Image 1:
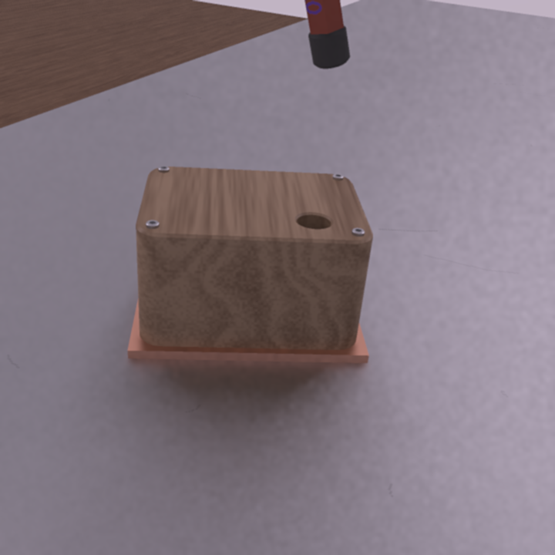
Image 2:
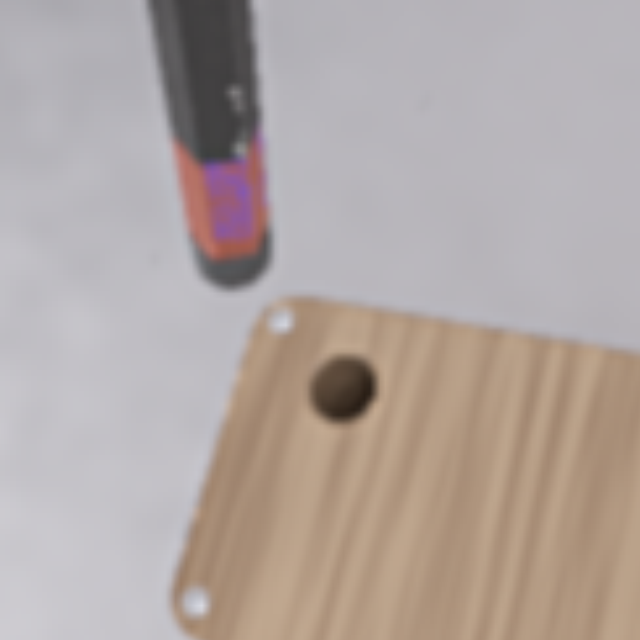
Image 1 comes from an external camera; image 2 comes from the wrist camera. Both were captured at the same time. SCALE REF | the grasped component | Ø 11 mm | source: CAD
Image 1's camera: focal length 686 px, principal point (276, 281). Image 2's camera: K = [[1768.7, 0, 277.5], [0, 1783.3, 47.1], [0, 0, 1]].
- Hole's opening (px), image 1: (314, 220)
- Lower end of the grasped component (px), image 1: (332, 62)
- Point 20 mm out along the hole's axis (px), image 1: (320, 163)
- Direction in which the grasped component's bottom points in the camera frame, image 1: [0.20, 0.79, 0.58]
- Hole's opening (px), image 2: (342, 386)
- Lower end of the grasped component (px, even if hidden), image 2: (233, 255)
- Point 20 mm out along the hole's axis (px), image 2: (303, 340)
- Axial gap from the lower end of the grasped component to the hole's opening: 51.2 mm
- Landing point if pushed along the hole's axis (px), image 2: (342, 385)
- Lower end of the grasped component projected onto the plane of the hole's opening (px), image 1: (314, 220)
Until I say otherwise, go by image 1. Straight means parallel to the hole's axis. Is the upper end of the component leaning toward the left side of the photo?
Yes
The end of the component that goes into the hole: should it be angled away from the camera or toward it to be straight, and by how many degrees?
Toward the camera, 7°
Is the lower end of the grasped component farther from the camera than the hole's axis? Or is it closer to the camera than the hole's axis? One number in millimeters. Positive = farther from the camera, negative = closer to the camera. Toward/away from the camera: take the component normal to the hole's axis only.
-0.2
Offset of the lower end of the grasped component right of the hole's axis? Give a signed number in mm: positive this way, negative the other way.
+0.1
